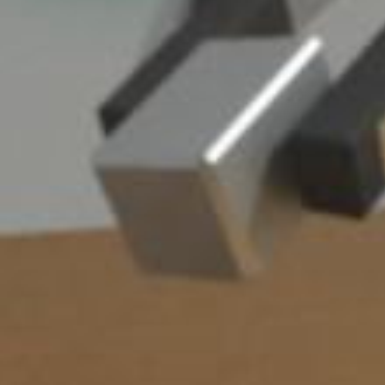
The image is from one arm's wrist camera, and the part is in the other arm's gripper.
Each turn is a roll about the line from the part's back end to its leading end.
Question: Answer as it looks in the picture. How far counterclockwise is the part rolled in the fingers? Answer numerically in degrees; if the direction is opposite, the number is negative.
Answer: 8
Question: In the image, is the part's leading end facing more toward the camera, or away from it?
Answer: Toward
